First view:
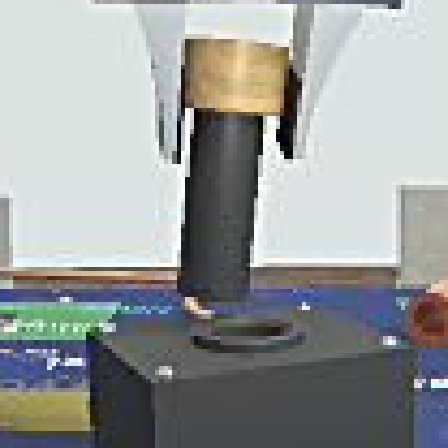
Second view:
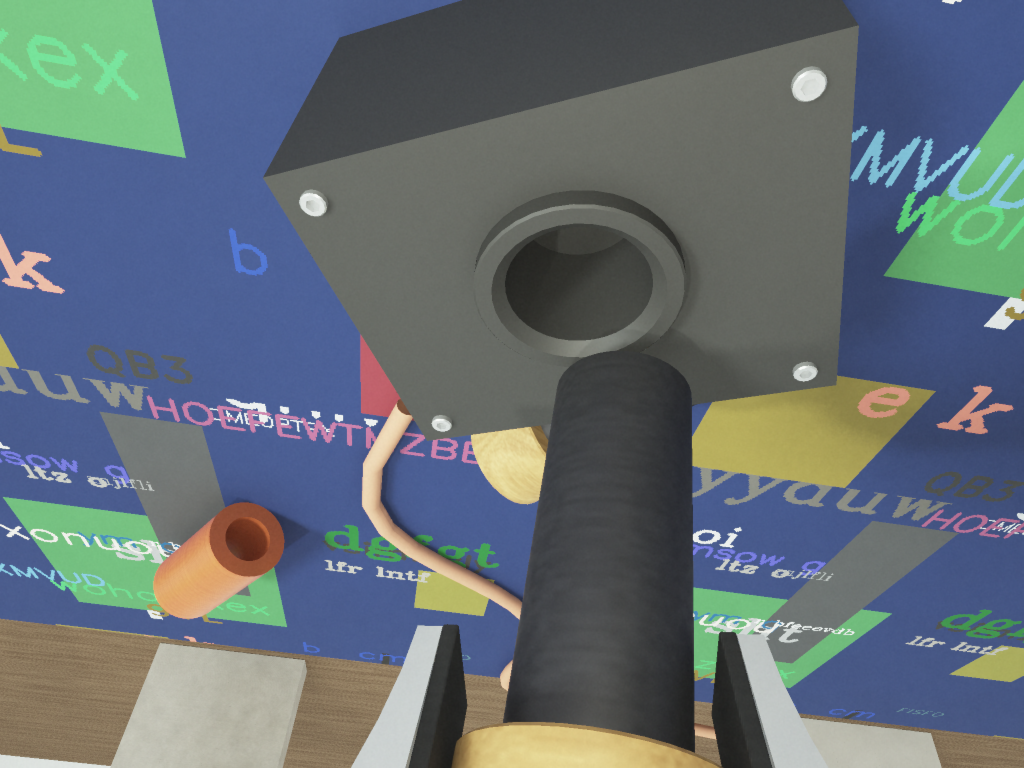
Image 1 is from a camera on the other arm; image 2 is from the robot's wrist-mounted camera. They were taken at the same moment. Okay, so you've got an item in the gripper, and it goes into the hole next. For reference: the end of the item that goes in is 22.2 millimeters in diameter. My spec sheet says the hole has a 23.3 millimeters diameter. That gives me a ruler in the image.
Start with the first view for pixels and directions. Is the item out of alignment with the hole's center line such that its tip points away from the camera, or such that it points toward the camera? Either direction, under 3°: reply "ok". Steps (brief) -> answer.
If it were straight, the item would be seen about 78° from end-on
It's seen about 79° from end-on
Its tail end leans 79 - 78 = 1° away from the camera, so its tip points toward the camera
Answer: ok
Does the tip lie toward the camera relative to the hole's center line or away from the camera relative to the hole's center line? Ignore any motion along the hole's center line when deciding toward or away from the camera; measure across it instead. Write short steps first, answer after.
The first view: tip at [212, 294], hole at [246, 327]
The second view: tip at [623, 398], hole at [578, 296]
Let g be the gap along the axis, d the offset away from the first view's camera, and s the offset to the right in the first view
s ≈ -10.3 mm
In the first view it looks 10.2 mm out along the axis: 0.97 g + 0.23 d = 10.2
In the second view it looks 16.8 mm out along the axis: 0.66 g + 0.74 d - 0.14 s = 16.8
Solving: g = 7.1 mm, d = 14.4 mm
Answer: Away
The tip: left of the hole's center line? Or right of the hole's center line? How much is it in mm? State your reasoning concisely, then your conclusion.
Tip at [212, 294], hole at [246, 327]
Gap along the axis ≈ 7.1 mm
Pushed straight in, it lands at [212, 316]
Its miss has a component of 33.9 px left
Scale that way ≈ 3.3 px/mm
Offset = 33.9 / 3.3 = 10.3 mm
Answer: 10.3 mm left
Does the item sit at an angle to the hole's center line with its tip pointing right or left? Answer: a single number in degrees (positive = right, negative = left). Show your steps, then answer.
Tip at [212, 294]
50 mm back along its center line: [227, 131]
If it were straight, that would be at [210, 131]
The difference has a component of 16.6 px right
At about 3.32 px/mm, that's 16.6 / 3.32 = 5.0 mm
Its tail end leans asin(5.0 / 50) = 6° that way, so its tip points left
Answer: -6
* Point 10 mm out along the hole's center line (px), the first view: [246, 294]
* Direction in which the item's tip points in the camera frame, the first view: [-0.11, 0.98, 0.16]
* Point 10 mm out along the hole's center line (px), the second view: [578, 341]
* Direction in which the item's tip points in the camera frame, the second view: [0.16, -0.74, 0.66]
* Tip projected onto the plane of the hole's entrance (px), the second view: [621, 367]
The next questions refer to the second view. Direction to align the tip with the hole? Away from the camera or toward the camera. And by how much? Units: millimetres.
16.5 mm toward
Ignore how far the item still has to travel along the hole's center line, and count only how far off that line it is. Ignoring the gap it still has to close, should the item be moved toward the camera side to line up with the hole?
Yes
